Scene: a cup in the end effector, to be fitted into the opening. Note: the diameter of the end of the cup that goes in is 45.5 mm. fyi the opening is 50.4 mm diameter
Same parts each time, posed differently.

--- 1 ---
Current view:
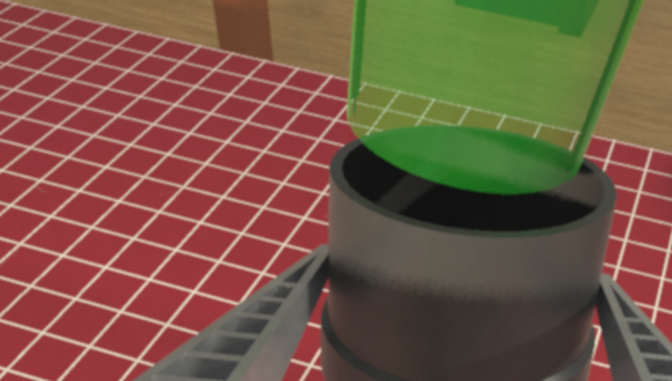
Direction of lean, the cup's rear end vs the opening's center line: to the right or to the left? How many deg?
7° right
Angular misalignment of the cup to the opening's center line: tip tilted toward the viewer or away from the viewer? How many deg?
6° away
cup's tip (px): (466, 131)
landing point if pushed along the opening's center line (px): (463, 165)

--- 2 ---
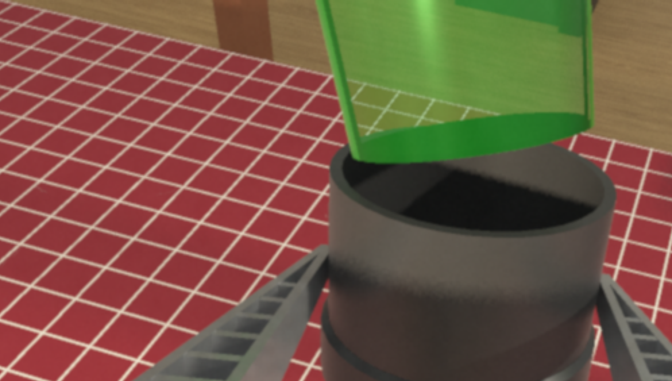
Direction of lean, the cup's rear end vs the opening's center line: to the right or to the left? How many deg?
13° left
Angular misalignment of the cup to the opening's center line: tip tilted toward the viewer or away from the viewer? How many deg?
11° toward
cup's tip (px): (473, 137)
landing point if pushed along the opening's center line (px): (469, 173)

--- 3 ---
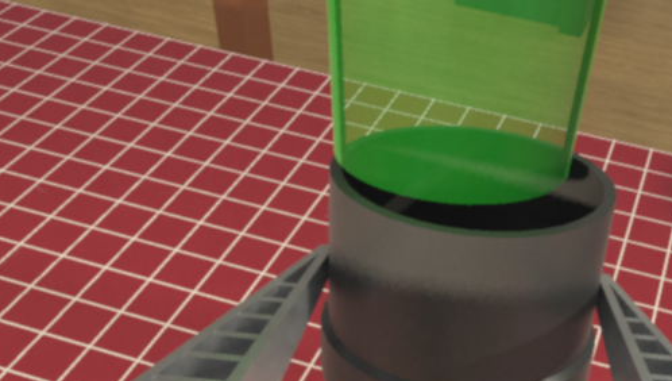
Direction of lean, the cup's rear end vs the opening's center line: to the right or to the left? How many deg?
0°
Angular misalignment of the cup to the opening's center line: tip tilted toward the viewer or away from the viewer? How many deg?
0°
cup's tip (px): (452, 155)
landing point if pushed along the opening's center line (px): (451, 163)

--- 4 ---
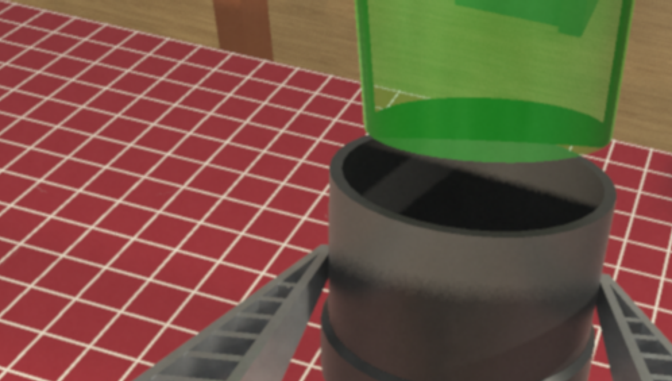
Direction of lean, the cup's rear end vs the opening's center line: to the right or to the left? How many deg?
4° left
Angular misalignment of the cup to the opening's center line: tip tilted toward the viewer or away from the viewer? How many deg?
5° toward
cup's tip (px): (488, 127)
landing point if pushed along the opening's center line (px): (483, 177)

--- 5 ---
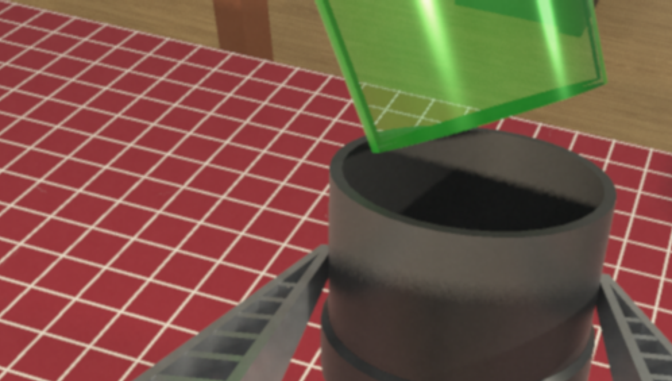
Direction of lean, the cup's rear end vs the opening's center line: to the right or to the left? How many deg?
22° left
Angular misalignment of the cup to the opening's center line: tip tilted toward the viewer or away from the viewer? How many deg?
15° toward
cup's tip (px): (489, 117)
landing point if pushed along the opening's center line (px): (483, 171)

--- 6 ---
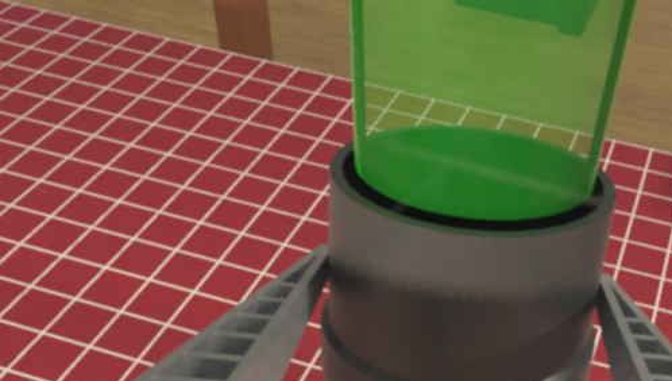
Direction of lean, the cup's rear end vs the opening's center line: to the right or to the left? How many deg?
0°
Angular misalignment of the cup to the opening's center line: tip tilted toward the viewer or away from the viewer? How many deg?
0°
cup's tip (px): (475, 168)
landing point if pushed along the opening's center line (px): (474, 173)
